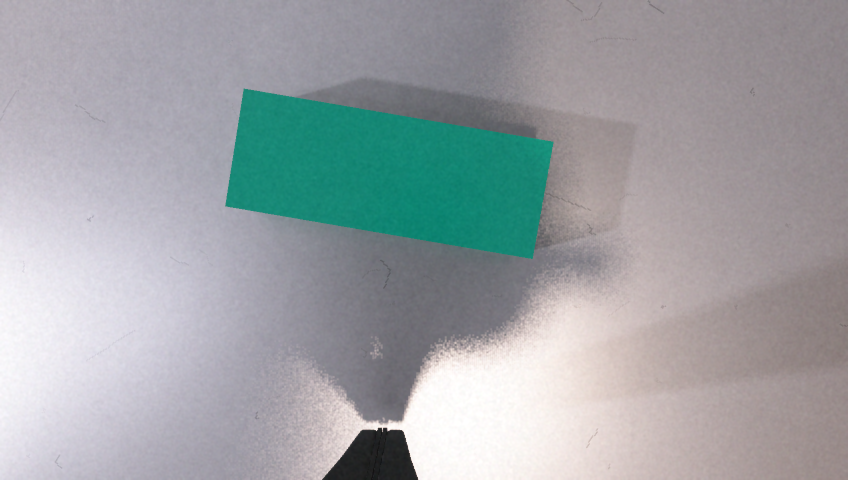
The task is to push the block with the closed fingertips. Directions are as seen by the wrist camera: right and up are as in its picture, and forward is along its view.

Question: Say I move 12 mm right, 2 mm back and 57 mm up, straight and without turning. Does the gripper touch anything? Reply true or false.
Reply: true
